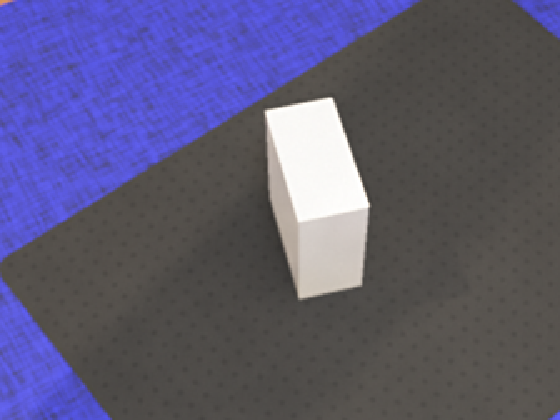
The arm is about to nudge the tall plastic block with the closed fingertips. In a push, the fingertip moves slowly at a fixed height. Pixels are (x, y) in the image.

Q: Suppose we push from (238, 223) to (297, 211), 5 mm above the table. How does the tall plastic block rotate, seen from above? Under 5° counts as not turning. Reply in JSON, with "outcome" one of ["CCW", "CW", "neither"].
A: {"outcome": "CW"}
